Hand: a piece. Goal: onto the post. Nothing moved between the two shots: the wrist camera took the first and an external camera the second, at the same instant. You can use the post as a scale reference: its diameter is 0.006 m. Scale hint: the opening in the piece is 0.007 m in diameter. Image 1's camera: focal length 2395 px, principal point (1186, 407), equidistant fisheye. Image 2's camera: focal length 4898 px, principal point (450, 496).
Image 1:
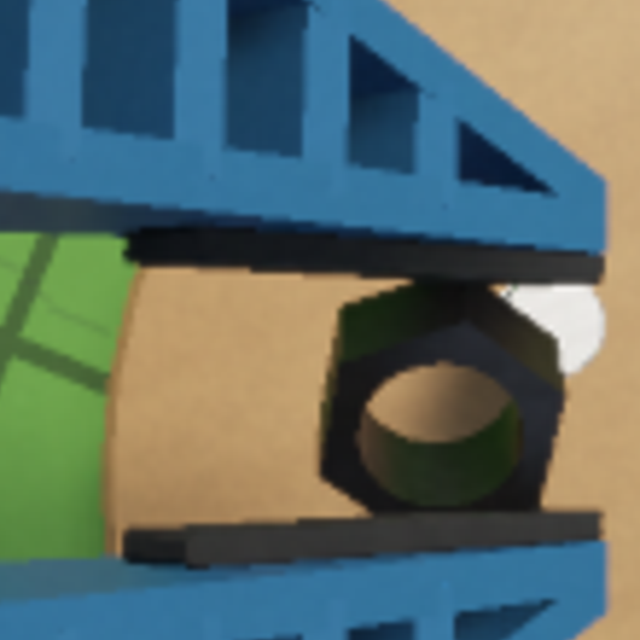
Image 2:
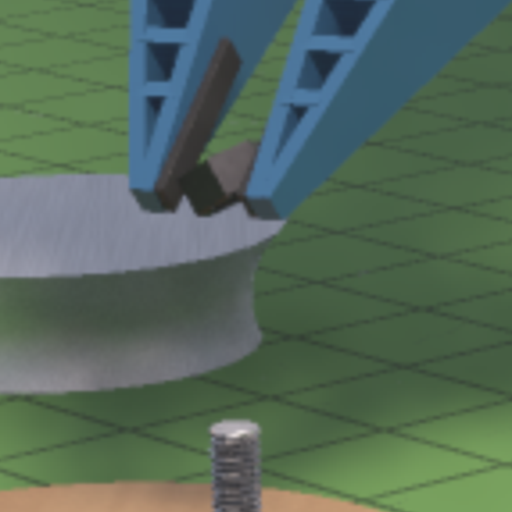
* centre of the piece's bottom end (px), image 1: (437, 373)
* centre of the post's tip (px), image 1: (553, 324)
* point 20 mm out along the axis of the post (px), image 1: (610, 301)
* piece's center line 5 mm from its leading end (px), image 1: (441, 435)
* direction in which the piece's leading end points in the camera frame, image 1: [-0.30, -0.52, 0.80]
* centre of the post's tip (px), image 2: (234, 427)
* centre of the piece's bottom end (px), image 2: (237, 198)
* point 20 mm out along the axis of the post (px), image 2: (229, 259)
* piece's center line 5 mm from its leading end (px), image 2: (217, 160)
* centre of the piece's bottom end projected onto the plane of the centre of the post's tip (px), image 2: (244, 406)
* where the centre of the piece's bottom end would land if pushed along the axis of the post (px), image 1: (397, 388)
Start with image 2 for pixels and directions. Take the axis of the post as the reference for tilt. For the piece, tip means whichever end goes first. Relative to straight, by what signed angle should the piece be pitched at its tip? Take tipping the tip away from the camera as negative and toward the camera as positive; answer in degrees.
-20°
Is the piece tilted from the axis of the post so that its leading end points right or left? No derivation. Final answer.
right
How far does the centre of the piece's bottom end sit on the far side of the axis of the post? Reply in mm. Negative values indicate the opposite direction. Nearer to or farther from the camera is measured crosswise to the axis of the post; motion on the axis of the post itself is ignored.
9
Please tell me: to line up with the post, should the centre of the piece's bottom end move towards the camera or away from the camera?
towards
